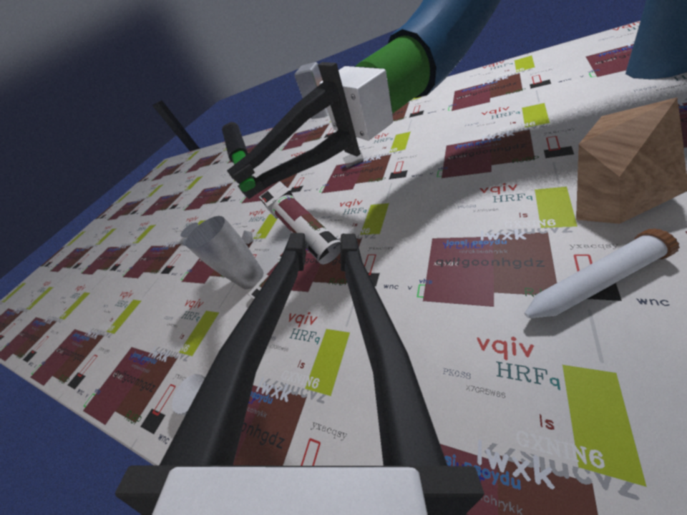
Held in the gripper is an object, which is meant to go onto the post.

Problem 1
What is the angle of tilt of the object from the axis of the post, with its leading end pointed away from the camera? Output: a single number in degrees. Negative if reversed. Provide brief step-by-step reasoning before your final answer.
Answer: Leading end at [273, 195]
50 mm back along its center line: [309, 231]
If it were straight, that would be at [290, 236]
The difference has a component of 3.8 px away from the camera
At about 1.23 px/mm, that's 3.8 / 1.23 = 3.1 mm
Its back end leans asin(3.1 / 50) = 4° that way, so its leading end points toward the camera
Answer: -4
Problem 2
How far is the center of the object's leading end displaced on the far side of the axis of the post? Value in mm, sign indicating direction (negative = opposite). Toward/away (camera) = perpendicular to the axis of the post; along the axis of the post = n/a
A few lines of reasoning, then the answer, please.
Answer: Leading end at [273, 195], post at [247, 186]
Gap along the axis ≈ 34.9 mm
Pushed straight on, it lands at [265, 174]
Its miss has a component of 6.4 px toward the camera
Scale that way ≈ 1.13 px/mm
Offset = 6.4 / 1.13 = 5.7 mm
Answer: -5.7
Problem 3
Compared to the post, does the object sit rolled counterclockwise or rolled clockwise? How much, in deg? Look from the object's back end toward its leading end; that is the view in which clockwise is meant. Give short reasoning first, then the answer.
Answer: Across its leading end, its midline runs from [263, 203] to [284, 187]
Matched to the post, that would run from [262, 203] to [284, 188]
So it's rolled about 2° counterclockwise
Answer: counterclockwise, 2°
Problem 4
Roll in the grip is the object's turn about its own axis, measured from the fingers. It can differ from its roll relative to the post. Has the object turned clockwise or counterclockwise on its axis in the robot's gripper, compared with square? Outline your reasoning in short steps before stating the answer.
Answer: Across its leading end, its midline runs from [263, 203] to [284, 187]
Square in the fingers, that would run from [261, 200] to [285, 191]
So it's rolled about 20° counterclockwise
Answer: counterclockwise
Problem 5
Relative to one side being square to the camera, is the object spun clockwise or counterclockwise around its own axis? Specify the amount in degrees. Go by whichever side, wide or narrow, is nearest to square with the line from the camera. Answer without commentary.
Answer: clockwise, 9°
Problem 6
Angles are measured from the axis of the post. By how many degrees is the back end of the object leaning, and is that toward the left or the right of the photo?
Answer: 15°, toward the right.
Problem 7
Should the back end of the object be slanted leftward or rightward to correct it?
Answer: It should be slanted leftward.
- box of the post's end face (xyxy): [239, 180, 255, 191]
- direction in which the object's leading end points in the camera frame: [-0.59, -0.57, 0.57]
